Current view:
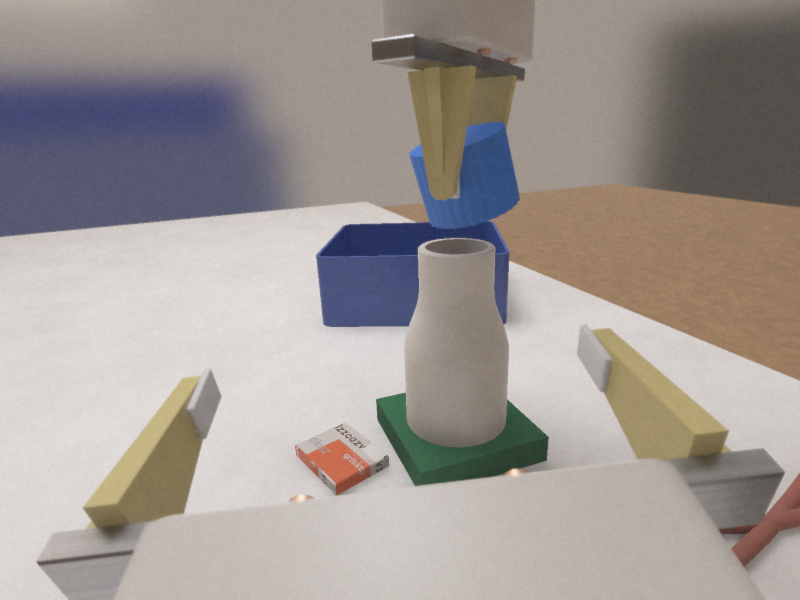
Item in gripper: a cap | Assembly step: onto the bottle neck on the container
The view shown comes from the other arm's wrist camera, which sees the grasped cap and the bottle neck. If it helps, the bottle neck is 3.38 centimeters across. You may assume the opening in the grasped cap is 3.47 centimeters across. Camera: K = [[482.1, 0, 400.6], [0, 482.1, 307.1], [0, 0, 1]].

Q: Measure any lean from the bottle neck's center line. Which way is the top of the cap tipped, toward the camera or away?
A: toward
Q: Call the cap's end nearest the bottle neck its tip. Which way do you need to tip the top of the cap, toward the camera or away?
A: away
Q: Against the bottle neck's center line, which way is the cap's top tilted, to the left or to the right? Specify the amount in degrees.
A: left, 15°
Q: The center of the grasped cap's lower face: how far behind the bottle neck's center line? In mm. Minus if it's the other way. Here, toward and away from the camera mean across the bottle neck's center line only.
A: 4.9
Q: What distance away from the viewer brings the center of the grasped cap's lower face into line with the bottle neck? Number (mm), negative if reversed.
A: -4.9
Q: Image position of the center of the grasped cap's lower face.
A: x=473, y=209
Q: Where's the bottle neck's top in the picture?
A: x=456, y=246
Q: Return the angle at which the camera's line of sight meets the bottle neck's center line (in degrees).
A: 76°
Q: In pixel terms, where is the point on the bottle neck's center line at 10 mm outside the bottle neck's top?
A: x=456, y=223
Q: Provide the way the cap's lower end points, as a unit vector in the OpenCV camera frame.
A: [0.31, 0.84, 0.45]
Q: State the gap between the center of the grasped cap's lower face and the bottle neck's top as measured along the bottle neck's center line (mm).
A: 15.4 mm
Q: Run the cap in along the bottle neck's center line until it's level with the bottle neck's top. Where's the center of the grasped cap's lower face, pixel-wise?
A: x=473, y=243
